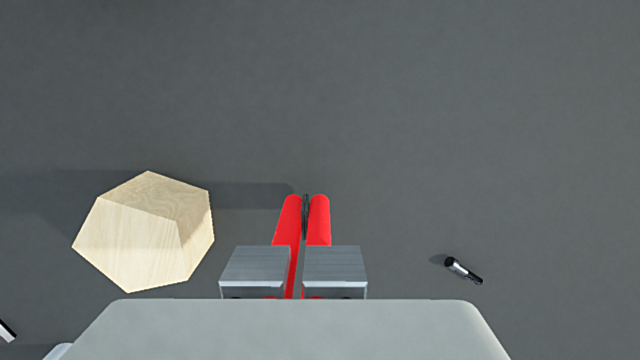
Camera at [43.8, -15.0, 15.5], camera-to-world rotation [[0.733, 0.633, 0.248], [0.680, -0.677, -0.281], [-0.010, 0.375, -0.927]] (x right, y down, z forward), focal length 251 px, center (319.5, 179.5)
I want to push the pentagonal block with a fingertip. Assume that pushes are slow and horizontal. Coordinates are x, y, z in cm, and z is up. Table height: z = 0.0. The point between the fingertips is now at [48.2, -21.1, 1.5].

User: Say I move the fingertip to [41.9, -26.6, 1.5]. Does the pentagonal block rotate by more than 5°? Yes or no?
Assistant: Yes

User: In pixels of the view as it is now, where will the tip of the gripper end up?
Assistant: [173, 203]

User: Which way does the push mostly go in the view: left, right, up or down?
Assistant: left

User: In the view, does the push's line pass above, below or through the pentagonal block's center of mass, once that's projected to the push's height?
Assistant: Above it
